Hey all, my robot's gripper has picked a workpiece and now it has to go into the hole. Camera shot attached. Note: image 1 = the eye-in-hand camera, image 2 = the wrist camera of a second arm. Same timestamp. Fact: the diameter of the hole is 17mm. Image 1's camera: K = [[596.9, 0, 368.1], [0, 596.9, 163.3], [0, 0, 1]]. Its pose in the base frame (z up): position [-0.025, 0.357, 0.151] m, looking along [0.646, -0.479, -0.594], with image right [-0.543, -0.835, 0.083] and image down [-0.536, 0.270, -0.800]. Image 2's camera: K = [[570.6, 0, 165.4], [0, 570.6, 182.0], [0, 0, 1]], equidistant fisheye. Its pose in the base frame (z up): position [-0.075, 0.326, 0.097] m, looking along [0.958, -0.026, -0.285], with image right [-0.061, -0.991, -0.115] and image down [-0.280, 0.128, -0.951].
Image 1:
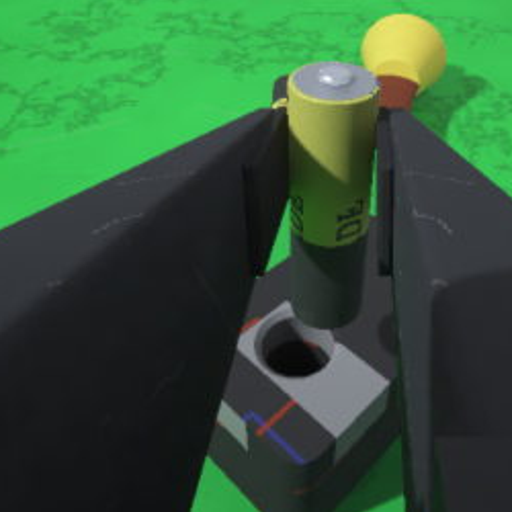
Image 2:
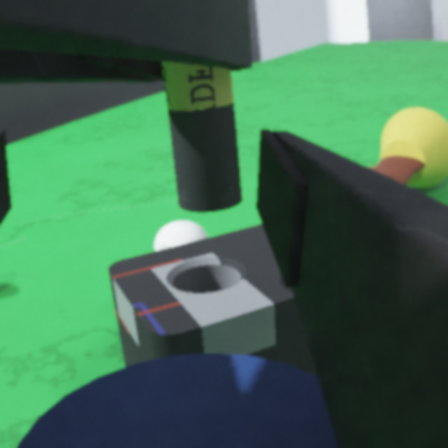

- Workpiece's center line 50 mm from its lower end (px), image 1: (334, 79)
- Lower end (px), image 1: (326, 302)
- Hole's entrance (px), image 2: (206, 274)
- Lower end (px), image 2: (210, 203)
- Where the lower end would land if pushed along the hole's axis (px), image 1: (322, 365)
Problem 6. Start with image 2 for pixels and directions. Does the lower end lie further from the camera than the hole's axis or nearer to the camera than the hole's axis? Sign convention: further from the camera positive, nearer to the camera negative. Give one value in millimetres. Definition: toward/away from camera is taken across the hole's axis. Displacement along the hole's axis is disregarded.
-8.0
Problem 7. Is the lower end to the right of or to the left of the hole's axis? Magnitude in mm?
Right, 2.6 mm
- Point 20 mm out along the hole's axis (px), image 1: (299, 282)
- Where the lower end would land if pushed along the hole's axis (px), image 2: (218, 288)
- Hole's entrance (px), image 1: (298, 341)
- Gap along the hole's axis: 21.0 mm
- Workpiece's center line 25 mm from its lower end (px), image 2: (199, 90)
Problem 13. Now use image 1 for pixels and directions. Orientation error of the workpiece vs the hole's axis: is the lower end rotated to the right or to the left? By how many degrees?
Right, 1 degree
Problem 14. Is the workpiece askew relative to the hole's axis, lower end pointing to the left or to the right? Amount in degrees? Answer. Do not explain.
Right, 1 degree
